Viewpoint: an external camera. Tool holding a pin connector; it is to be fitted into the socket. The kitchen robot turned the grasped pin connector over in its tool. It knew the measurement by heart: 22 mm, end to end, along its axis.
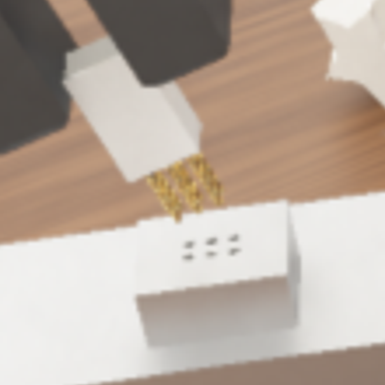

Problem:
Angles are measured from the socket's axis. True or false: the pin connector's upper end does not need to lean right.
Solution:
false

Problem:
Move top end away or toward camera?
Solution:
toward

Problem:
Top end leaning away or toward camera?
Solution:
away
